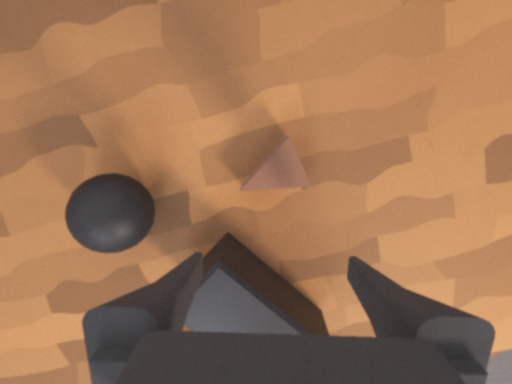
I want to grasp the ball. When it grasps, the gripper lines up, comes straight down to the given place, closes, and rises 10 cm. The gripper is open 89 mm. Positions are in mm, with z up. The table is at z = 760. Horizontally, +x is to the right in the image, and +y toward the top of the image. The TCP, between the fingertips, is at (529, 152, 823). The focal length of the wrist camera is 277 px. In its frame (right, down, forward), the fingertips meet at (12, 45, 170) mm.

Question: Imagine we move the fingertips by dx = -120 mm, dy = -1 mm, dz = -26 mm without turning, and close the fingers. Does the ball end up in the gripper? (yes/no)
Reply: no

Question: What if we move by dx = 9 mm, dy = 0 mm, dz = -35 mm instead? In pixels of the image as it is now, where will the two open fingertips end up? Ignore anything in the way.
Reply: (224, 240) and (345, 243)

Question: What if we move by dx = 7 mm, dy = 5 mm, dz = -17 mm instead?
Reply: (217, 244) and (350, 247)

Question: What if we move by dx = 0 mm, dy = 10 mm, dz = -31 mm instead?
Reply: (211, 229) and (335, 232)

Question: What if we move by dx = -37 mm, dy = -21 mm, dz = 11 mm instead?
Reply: (139, 303) and (288, 307)
